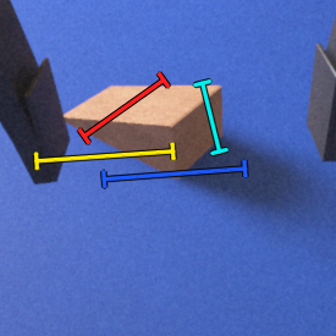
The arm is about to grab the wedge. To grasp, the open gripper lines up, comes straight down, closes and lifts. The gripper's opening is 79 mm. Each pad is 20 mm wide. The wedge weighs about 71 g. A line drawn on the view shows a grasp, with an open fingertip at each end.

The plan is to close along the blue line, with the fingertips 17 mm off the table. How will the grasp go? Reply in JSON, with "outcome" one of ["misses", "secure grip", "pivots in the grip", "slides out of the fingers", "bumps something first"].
{"outcome": "misses"}
